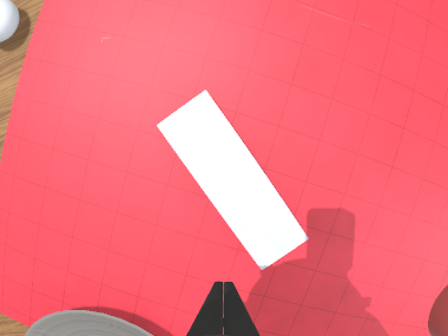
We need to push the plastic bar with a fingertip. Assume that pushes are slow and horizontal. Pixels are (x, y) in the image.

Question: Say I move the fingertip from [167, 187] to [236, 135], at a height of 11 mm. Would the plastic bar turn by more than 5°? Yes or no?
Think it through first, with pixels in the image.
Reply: In the image, it goes mostly right.
The center of mass is at [234, 181].
The push's line passes above the center of mass.
Pushing right, above the center of mass, turns it clockwise.
Answer: Yes
